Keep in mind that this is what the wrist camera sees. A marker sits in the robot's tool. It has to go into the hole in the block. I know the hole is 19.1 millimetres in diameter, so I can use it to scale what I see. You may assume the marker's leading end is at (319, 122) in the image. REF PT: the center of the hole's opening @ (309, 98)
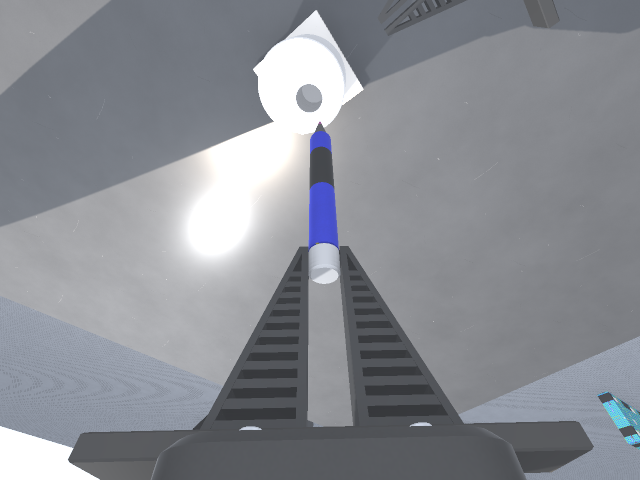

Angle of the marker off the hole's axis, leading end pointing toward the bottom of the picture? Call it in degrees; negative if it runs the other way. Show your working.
Leading end at (319, 122)
50 mm back along its center line: (321, 163)
If it were straight, that would be at (312, 146)
The difference has a component of 17.5 px toward the bottom of the picture
At about 1.71 px/mm, that's 17.5 / 1.71 = 10.2 mm
Its rear end leans asin(10.2 / 50) = 12° that way, so its leading end points toward the top of the picture
=> -12

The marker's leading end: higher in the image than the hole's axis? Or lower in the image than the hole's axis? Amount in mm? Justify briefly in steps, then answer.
Leading end at (319, 122), hole at (309, 98)
Gap along the axis ≈ 18.2 mm
Pushed straight in, it lands at (322, 115)
Its miss has a component of 16.4 px toward the bottom of the picture
Scale that way ≈ 1.46 px/mm
Offset = 16.4 / 1.46 = 11.2 mm
=> Lower, 11.2 mm

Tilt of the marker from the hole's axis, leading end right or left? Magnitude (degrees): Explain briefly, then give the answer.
Leading end at (319, 122)
50 mm back along its center line: (321, 163)
If it were straight, that would be at (312, 146)
The difference has a component of 8.7 px right
At about 1.75 px/mm, that's 8.7 / 1.75 = 5.0 mm
Its rear end leans asin(5.0 / 50) = 6° that way, so its leading end points left
=> Left, 6°
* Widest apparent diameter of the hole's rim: 29 px
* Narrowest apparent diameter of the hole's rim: 26 px
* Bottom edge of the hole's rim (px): (309, 112)
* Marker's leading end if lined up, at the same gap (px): (305, 104)
